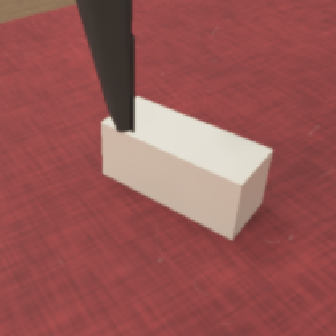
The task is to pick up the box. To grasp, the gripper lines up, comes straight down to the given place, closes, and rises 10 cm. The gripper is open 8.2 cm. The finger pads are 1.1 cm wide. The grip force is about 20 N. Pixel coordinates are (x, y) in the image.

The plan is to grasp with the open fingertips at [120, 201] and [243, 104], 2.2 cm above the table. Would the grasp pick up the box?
Yes.
